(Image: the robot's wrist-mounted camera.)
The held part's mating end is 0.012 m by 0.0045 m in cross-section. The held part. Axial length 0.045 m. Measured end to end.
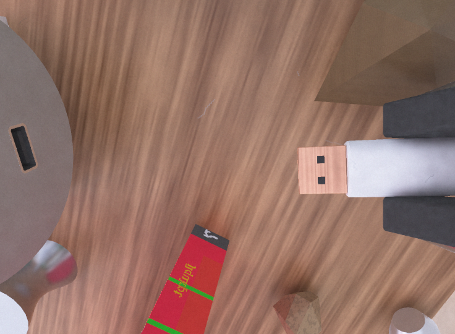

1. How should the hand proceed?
Roll the held part 20.4 deg counterclockwise, as seen from its back end. Shift the held part 8 mm up in the image and 1 mm towards the camera. Then slide it straight in.
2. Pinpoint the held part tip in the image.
[298, 170]
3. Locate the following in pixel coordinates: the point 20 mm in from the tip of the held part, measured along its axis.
[378, 168]
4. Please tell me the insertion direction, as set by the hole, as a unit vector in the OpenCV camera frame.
[-0.99, 0.02, 0.14]
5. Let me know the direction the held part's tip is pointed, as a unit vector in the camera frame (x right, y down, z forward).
[-0.98, 0.03, 0.17]
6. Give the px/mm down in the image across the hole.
3.4
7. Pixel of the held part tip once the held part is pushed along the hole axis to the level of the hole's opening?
[28, 176]
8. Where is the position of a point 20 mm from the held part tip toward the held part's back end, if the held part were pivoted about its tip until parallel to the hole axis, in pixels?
[378, 168]
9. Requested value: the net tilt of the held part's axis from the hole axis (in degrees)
2.0
